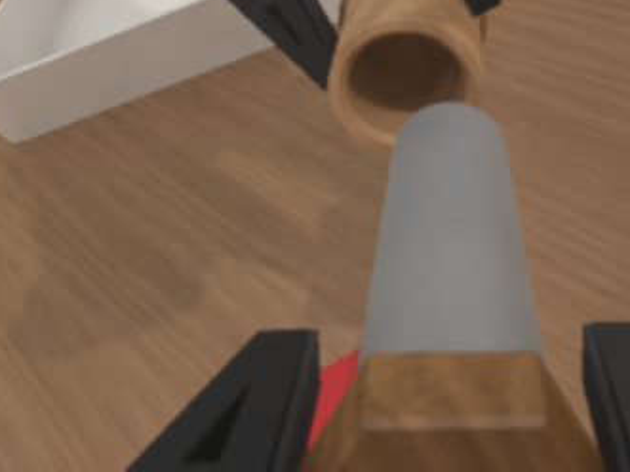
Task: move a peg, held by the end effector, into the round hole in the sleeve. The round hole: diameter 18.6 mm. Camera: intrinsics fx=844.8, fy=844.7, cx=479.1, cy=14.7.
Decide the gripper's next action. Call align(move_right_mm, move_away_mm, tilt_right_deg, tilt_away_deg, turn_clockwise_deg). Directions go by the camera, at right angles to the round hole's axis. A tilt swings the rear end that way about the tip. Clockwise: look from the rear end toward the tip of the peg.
align(-7.1, -5.8, 0, 12, 0)
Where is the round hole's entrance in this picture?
(406, 90)
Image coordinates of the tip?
(449, 156)
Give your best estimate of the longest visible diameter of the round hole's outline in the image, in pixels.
121
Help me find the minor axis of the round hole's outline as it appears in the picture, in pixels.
103
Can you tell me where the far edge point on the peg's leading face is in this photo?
(446, 209)
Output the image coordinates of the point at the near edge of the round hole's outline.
(408, 36)
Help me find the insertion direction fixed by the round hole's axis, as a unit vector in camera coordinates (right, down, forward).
[-0.03, -0.43, 0.90]
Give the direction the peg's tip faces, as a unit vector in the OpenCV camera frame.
[-0.04, -0.22, 0.97]
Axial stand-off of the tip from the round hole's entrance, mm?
8.8 mm
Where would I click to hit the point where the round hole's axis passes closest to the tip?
(403, 120)
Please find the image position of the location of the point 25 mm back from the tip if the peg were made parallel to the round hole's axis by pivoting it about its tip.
(448, 275)
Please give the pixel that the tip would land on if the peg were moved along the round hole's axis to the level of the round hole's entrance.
(450, 124)
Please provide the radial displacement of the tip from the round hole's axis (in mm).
9.2
